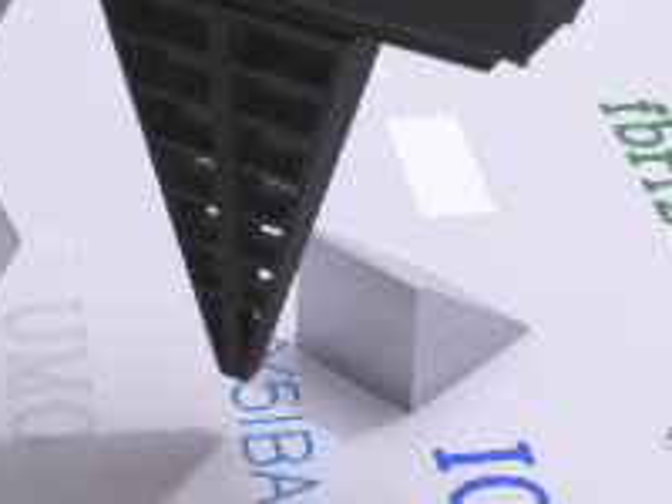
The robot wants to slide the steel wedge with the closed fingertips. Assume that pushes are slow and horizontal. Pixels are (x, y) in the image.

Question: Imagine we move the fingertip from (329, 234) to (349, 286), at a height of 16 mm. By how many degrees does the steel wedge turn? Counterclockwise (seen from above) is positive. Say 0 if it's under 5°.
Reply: 15
